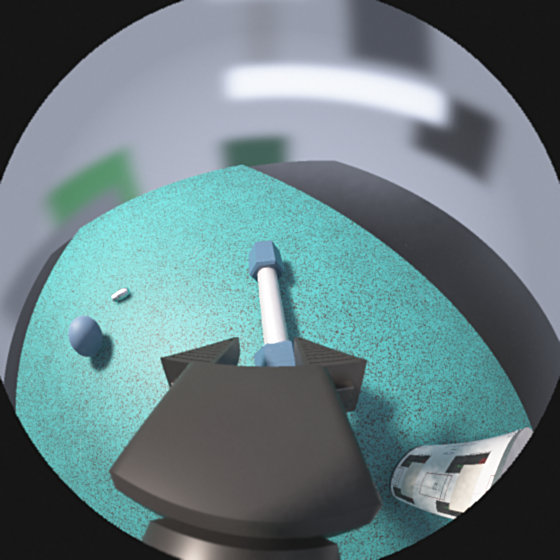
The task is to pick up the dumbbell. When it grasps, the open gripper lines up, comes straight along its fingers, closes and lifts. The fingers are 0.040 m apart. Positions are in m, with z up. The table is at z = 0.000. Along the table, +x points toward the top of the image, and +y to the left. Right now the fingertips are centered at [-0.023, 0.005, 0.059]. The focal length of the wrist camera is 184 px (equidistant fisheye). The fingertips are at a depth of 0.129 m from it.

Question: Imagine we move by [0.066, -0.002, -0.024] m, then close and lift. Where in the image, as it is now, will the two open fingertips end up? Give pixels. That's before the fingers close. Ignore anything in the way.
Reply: [253, 296] and [291, 295]

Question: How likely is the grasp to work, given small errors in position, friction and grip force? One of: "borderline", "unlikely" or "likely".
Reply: unlikely

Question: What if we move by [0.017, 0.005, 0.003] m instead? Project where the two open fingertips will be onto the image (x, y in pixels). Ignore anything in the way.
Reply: [235, 323] and [287, 323]

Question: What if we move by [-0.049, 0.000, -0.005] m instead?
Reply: [235, 410] and [295, 411]
